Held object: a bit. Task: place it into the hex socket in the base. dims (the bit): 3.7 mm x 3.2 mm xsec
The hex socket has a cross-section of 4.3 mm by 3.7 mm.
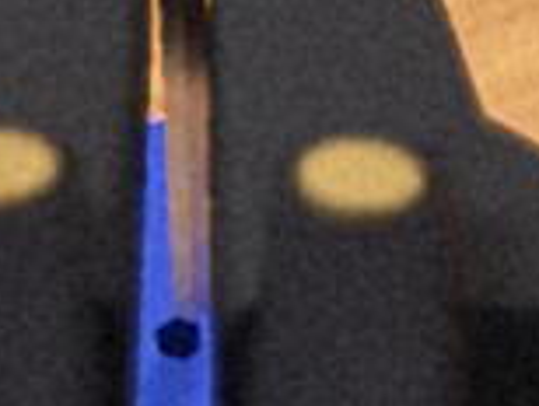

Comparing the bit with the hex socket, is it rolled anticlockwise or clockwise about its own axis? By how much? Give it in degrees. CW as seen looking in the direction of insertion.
13 degrees clockwise
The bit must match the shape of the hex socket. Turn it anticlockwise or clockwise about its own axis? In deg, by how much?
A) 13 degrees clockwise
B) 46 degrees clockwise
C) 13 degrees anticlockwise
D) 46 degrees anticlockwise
C
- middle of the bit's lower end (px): [194, 301]
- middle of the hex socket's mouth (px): [179, 338]
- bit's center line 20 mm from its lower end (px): [188, 136]
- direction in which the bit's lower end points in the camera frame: [0.06, 0.77, 0.63]
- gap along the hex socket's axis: 0.0044 m
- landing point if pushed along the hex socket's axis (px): [194, 335]
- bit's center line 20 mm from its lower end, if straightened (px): [195, 129]
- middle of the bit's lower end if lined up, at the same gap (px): [179, 304]
